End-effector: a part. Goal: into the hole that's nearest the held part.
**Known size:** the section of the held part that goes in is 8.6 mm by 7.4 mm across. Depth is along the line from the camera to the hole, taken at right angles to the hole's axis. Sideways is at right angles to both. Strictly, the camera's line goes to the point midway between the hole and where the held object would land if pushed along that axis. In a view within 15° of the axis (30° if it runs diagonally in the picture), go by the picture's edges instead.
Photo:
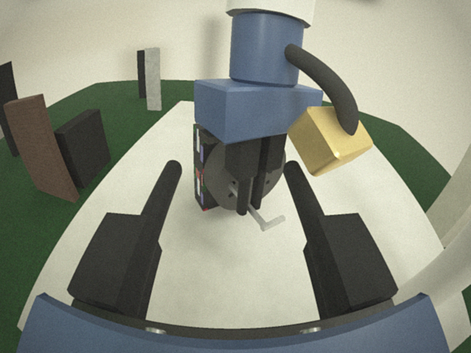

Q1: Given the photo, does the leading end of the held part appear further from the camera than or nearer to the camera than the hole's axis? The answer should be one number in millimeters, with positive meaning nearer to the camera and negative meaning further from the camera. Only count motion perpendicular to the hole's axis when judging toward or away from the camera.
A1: 2.5
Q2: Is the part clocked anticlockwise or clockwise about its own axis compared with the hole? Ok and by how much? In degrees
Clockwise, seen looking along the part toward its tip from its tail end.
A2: Unclear from this view: somewhere between 35 degrees clockwise and 22 degrees anticlockwise. A closer look or another angle would help.
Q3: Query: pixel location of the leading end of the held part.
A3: (230, 184)
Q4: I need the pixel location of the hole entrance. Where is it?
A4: (232, 183)
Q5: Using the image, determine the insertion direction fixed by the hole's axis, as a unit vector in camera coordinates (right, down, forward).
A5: [-0.51, -0.58, 0.63]
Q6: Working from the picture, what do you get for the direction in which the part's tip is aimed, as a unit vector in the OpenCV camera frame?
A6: [-0.51, -0.58, 0.63]
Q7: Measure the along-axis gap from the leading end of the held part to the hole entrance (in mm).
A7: 0.2 mm
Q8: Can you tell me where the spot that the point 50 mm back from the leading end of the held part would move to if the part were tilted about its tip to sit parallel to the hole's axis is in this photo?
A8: (251, 210)
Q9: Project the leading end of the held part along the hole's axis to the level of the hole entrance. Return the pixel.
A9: (230, 184)
